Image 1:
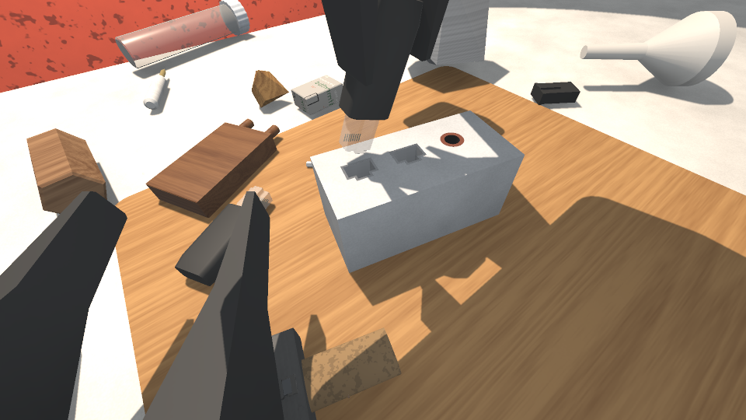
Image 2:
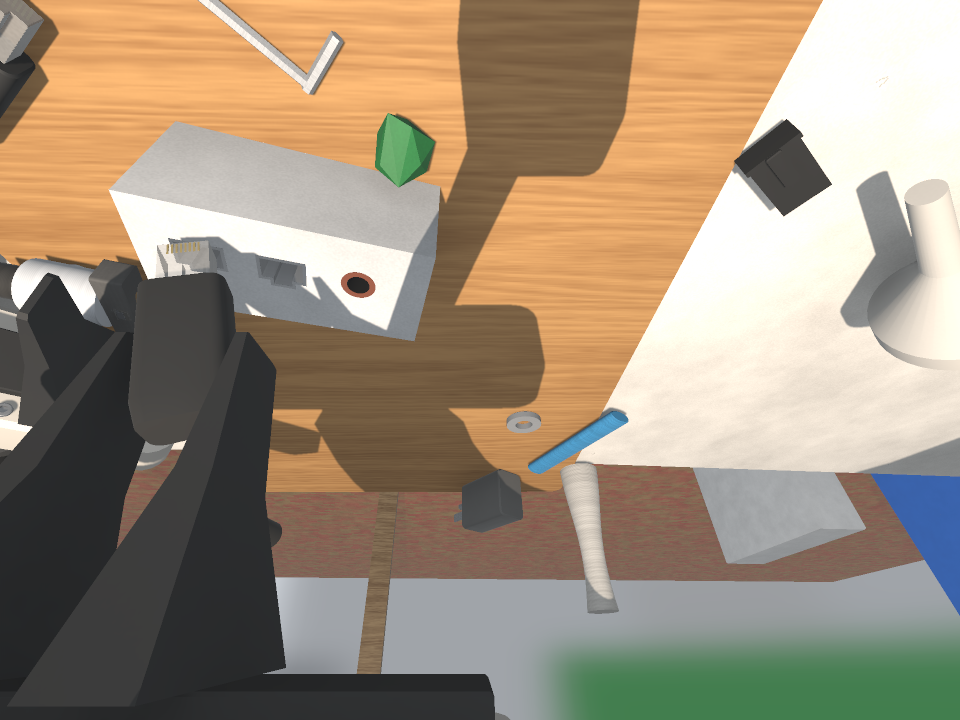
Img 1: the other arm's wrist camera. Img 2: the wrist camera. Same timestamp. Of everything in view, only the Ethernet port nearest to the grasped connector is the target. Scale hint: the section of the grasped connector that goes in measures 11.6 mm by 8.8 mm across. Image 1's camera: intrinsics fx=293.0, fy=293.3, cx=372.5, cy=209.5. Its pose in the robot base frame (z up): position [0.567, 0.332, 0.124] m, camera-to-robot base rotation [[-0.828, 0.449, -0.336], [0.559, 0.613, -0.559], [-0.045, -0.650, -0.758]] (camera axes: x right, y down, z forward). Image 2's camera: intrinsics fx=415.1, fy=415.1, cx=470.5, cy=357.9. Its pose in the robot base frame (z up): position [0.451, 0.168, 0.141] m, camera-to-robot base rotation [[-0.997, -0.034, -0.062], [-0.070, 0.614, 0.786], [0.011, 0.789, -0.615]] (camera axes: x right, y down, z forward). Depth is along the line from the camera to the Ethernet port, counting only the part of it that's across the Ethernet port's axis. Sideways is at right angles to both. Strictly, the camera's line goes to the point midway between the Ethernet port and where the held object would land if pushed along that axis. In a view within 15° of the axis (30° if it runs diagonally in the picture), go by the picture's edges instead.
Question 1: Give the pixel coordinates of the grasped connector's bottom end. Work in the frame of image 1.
(354, 146)
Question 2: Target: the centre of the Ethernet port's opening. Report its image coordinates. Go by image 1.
(359, 168)
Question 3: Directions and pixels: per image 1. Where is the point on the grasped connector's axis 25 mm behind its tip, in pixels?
(370, 86)
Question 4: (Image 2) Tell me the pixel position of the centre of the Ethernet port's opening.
(199, 255)
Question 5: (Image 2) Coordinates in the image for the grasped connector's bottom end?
(188, 252)
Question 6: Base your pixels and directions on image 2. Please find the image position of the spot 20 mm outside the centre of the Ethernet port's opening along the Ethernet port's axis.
(169, 304)
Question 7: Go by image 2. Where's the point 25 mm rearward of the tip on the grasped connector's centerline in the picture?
(188, 321)
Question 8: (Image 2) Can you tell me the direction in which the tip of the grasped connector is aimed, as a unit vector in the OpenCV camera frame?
[-0.35, -0.79, 0.51]
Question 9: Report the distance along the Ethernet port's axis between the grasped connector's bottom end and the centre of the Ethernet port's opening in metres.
0.0063 m
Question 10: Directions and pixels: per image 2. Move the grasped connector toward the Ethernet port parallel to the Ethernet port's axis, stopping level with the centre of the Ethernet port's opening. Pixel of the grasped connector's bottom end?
(197, 237)
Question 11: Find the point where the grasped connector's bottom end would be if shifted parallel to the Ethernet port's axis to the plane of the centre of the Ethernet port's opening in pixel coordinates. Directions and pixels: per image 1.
(355, 158)
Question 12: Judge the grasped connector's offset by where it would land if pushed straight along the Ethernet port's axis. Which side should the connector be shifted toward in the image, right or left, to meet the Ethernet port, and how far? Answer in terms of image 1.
Right, 1.0 mm
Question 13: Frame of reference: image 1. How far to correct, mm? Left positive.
-1.0 mm
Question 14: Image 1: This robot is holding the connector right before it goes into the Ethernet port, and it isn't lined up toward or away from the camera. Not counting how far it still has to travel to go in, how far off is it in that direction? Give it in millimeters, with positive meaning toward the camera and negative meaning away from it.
-6.6 mm
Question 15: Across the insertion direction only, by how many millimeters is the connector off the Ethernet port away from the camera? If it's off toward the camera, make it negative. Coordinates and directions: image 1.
+6.6 mm
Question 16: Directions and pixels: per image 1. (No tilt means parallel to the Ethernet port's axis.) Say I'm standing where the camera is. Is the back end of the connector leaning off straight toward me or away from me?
Away
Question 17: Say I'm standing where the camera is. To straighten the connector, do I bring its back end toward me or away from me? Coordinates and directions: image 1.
Toward
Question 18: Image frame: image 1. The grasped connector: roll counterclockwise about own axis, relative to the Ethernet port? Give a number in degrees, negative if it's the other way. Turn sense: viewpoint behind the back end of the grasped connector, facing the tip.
7
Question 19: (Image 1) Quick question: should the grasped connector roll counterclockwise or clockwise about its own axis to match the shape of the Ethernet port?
Clockwise
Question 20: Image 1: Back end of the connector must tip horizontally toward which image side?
Left
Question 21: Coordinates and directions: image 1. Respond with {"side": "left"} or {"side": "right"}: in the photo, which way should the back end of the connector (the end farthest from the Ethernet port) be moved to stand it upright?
{"side": "left"}
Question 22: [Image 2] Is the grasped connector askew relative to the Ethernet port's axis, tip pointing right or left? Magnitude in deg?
Left, 17 degrees
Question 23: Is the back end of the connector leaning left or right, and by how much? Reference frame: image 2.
Right, 17°
